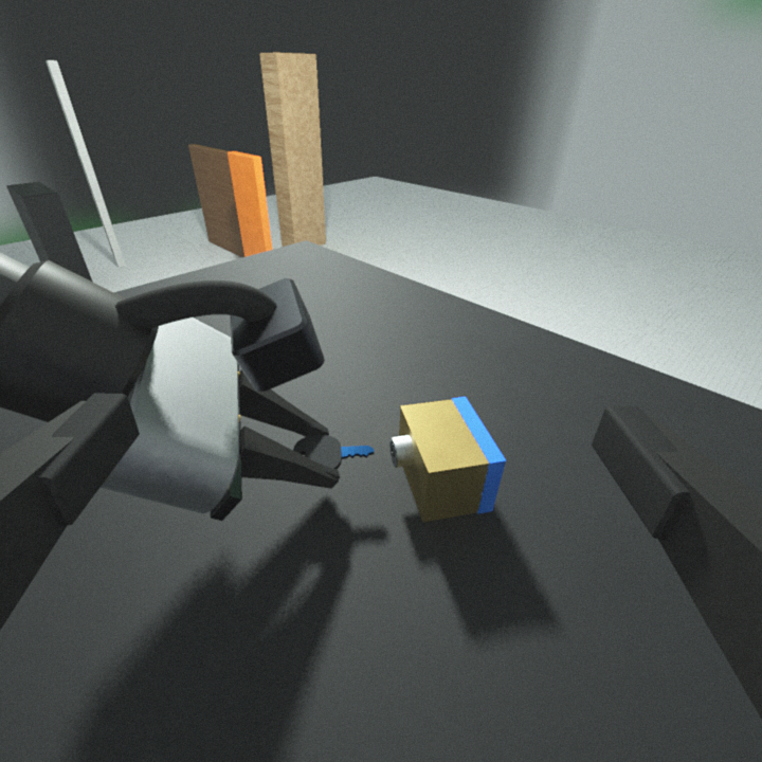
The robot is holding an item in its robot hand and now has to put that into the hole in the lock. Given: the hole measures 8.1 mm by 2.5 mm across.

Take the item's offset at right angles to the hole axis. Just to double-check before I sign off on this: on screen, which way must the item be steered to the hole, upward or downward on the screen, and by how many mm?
Downward, 2.3 mm
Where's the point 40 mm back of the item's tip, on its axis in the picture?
[303, 455]
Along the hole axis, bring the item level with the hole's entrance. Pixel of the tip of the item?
[391, 448]
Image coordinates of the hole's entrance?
[393, 452]
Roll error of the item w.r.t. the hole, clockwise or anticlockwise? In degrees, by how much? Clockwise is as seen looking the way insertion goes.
Hard to tell from this view: somewhere between 23 degrees clockwise and 13 degrees anticlockwise. I'd look again from closer, or from another side.
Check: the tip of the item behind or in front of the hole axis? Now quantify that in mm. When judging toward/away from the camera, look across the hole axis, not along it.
Hard to tell from this view: probably between 1.0 mm behind and 14.0 mm behind. I'd look again from closer, or from another side.
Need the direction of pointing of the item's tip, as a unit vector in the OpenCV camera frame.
[1.00, -0.05, 0.07]
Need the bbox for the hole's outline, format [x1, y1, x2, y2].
[391, 446, 394, 459]
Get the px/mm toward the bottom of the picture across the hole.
1.8
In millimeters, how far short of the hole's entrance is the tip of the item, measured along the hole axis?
10.3 mm
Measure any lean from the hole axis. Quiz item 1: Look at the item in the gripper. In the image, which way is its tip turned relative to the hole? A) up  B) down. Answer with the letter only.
B
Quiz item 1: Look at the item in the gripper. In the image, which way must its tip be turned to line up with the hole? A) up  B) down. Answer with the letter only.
A
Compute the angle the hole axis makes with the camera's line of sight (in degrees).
79 degrees
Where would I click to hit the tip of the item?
[373, 451]
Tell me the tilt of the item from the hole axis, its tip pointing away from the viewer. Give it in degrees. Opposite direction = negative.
-5
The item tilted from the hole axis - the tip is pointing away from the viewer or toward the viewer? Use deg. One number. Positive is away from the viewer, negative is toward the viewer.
-5
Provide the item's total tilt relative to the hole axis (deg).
7 degrees
